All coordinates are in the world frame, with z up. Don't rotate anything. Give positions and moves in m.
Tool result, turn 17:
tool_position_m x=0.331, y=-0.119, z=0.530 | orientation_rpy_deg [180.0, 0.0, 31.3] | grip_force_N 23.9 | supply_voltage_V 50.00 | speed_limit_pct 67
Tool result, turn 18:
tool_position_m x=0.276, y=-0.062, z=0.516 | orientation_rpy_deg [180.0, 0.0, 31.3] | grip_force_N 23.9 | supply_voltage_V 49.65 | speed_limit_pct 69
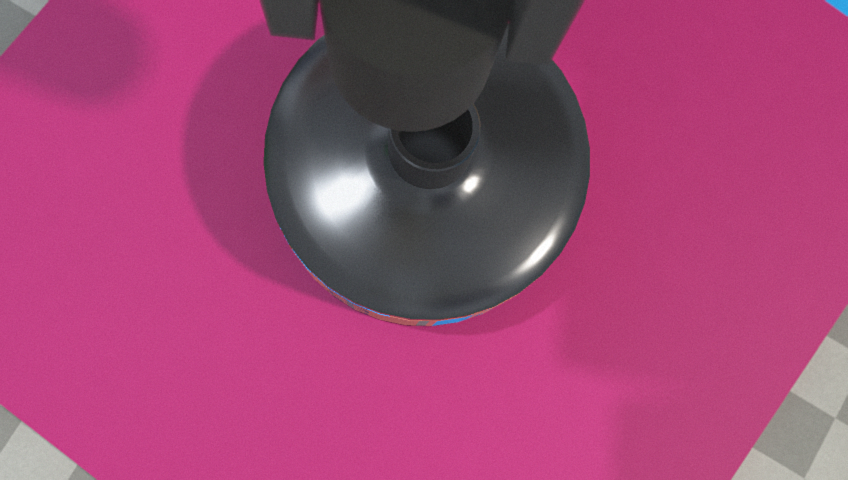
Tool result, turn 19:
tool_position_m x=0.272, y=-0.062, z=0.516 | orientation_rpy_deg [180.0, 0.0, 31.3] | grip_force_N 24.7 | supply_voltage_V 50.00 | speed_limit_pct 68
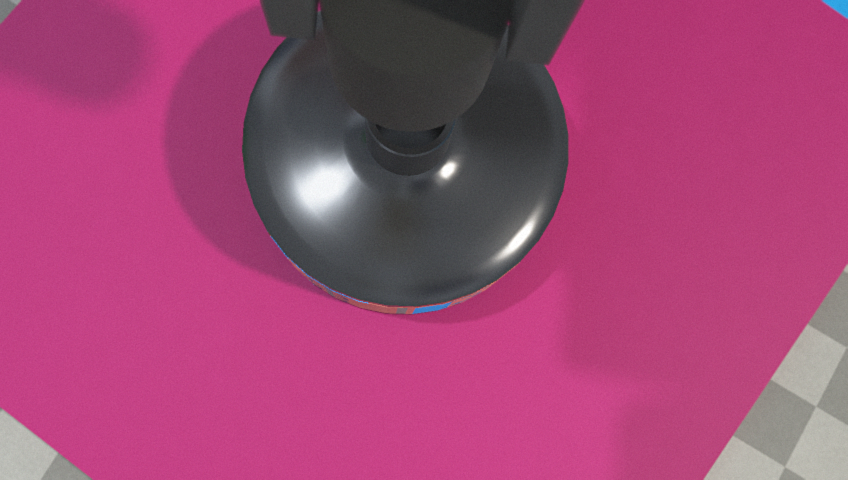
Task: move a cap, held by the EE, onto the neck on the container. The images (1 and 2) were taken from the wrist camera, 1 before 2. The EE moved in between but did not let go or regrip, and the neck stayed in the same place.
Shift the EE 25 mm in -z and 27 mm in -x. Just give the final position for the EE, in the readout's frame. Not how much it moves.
x=0.245, y=-0.062, z=0.491

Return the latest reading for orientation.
[180.0, 0.0, 31.3]

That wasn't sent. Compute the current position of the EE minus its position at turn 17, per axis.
x=-0.059, y=0.057, z=-0.014

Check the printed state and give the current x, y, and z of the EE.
x=0.272, y=-0.062, z=0.516
